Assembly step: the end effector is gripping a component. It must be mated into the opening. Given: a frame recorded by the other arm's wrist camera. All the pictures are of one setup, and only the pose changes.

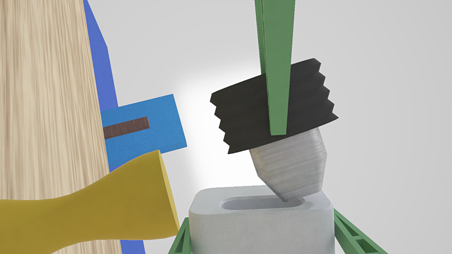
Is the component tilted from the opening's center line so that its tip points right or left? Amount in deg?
right, 15 degrees
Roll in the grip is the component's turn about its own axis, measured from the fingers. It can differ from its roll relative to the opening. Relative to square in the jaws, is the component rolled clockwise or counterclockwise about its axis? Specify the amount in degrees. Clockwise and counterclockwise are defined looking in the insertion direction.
counterclockwise, 5 degrees
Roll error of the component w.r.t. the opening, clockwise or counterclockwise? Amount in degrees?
counterclockwise, 1 degree
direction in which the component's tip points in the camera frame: [0.32, 0.95, 0.03]

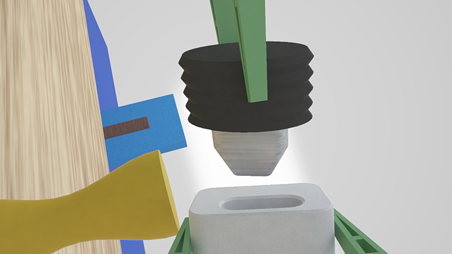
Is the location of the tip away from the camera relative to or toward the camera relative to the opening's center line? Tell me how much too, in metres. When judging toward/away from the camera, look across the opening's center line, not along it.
0.0000 m
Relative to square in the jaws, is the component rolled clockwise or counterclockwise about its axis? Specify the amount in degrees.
clockwise, 22 degrees
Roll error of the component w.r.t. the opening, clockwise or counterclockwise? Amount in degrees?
clockwise, 8 degrees
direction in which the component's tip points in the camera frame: [0.09, 0.87, 0.48]

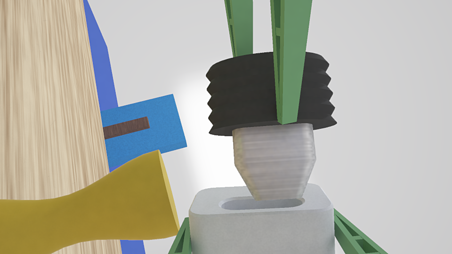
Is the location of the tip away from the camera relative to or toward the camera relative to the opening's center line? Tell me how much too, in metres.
toward, 0.0200 m
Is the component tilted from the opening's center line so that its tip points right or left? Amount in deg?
right, 2 degrees
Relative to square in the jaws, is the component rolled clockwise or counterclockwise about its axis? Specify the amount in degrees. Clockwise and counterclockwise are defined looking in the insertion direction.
clockwise, 25 degrees
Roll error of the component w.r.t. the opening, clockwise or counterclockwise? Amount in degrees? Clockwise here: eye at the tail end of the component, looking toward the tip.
0 degrees
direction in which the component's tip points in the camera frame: [0.06, 0.97, -0.23]

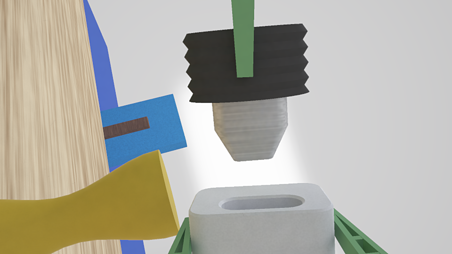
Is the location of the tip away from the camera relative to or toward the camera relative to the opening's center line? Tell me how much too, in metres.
toward, 0.0004 m
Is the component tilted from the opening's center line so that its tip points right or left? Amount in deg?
0 degrees
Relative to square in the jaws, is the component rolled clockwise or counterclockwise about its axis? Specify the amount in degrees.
counterclockwise, 3 degrees
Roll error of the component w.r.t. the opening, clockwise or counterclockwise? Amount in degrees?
counterclockwise, 3 degrees
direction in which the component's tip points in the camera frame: [0.08, 0.97, 0.23]

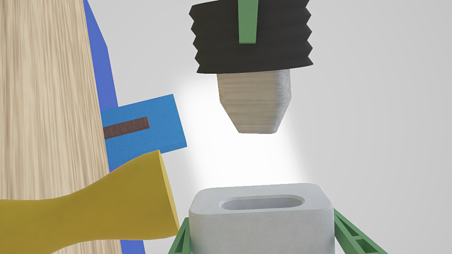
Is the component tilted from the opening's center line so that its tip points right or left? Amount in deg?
right, 2 degrees
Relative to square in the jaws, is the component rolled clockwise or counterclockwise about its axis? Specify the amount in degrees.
clockwise, 22 degrees
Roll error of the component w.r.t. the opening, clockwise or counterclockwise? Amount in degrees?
clockwise, 22 degrees
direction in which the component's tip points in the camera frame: [0.11, 0.96, 0.27]

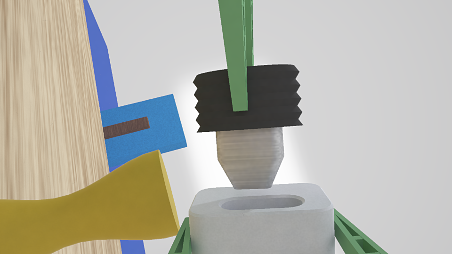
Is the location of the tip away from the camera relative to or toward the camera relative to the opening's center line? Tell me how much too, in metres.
away, 0.0075 m
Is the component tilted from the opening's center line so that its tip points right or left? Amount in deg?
right, 1 degree
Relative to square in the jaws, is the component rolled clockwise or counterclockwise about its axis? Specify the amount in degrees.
clockwise, 4 degrees
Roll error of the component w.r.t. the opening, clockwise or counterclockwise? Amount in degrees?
clockwise, 10 degrees
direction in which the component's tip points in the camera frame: [0.07, 1.00, 0.00]

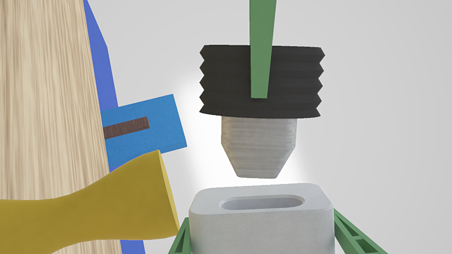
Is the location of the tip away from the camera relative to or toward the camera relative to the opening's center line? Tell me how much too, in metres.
toward, 0.0027 m
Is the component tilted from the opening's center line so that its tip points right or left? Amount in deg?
left, 6 degrees
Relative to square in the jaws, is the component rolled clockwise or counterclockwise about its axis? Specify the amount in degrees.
0 degrees
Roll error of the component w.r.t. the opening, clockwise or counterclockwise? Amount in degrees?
0 degrees
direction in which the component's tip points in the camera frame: [-0.02, 0.98, 0.19]

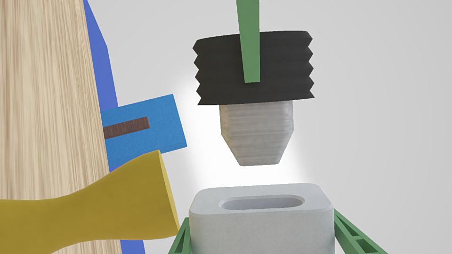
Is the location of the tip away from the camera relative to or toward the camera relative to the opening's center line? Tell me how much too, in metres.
0.0000 m
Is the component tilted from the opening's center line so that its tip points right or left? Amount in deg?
0 degrees
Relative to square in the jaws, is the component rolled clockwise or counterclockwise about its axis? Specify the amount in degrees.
0 degrees
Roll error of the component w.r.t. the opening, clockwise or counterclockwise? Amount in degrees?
0 degrees
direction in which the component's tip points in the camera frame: [0.07, 0.99, 0.12]
